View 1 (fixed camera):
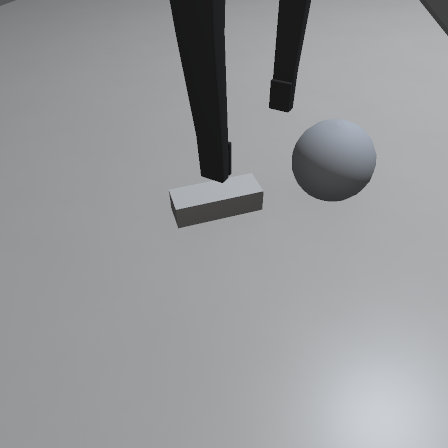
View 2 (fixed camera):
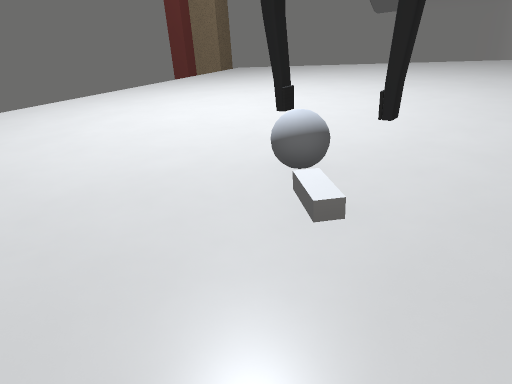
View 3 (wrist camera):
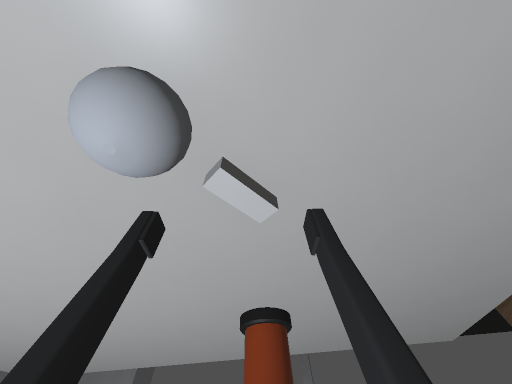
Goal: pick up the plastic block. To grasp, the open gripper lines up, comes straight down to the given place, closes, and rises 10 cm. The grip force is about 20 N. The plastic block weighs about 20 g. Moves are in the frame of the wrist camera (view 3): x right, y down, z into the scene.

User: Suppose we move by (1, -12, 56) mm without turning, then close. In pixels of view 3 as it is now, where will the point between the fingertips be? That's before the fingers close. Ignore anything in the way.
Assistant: (242, 194)

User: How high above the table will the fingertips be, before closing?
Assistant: 11 mm

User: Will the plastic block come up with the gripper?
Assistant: Yes.
